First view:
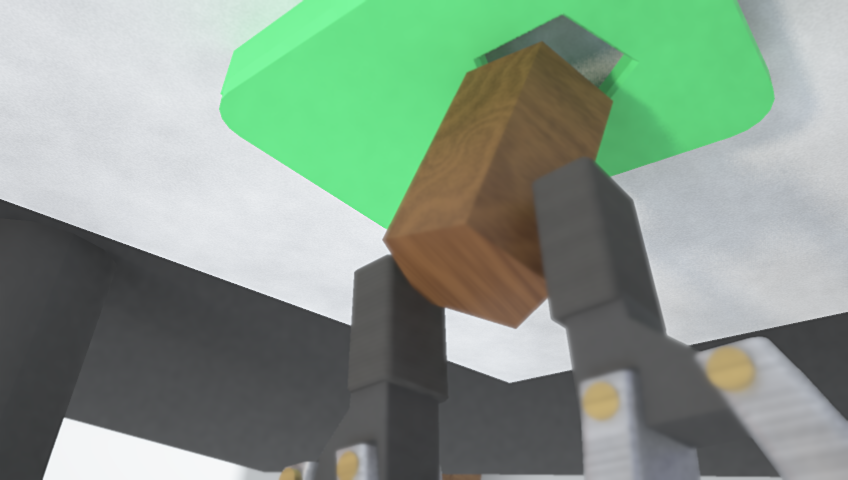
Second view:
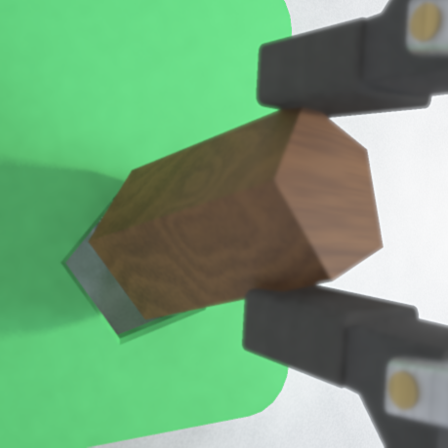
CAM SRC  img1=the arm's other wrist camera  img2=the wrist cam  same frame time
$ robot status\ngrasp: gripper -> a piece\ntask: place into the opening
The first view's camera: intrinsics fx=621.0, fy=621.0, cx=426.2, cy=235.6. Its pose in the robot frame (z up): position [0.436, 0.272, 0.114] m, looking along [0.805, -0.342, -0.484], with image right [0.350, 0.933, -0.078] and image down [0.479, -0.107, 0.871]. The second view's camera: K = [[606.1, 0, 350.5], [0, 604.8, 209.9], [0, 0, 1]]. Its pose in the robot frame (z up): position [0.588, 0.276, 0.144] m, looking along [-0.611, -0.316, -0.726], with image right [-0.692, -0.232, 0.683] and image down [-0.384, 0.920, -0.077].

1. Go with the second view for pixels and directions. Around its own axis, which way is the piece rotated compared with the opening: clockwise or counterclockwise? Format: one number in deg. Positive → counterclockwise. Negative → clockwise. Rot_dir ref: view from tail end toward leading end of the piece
2
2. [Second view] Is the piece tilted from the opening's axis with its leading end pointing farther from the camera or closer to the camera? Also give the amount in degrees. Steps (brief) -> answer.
If it were straight, the piece would be seen about 26° from end-on
It's seen about 41° from end-on
Its tail end leans 41 - 26 = 15° farther from the camera, so its leading end points closer to the camera
Answer: 15° closer
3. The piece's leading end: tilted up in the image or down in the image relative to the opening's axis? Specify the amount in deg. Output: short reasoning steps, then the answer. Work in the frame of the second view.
Leading end at x=158, y=243
30 mm back along its center line: x=267, y=211
If it were straight, that would be at x=237, y=237
The difference has a component of 25.8 px up in the image
At about 5.64 px/mm, that's 25.8 / 5.64 = 4.6 mm
Its tail end leans asin(4.6 / 30) = 9° that way, so its leading end points down in the image
Answer: 9° down
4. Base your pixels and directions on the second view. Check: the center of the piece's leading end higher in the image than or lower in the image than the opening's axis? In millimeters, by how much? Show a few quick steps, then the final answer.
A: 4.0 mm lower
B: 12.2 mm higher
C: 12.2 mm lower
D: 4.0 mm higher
Leading end at x=158, y=243, opening at x=147, y=263
Gap along the axis ≈ 4.9 mm
Pushed straight in, it lands at x=148, y=244
Its miss has a component of 18.7 px up in the image
Scale that way ≈ 4.69 px/mm
Offset = 18.7 / 4.69 = 4.0 mm
Answer: D
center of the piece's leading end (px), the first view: x=535, y=104
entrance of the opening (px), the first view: x=552, y=79
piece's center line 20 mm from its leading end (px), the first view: x=508, y=173
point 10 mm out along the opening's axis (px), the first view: x=553, y=116
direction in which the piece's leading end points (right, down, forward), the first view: [0.36, -0.78, 0.52]
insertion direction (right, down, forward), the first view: [0.08, -0.87, 0.48]
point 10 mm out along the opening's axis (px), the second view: x=169, y=262
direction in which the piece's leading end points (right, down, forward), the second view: [-0.83, 0.23, 0.52]
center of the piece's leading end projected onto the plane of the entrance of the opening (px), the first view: x=535, y=87
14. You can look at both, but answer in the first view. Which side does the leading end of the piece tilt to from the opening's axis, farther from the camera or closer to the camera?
farther
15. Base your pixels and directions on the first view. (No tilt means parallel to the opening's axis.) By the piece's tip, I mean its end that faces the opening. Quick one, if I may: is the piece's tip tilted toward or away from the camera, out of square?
Away
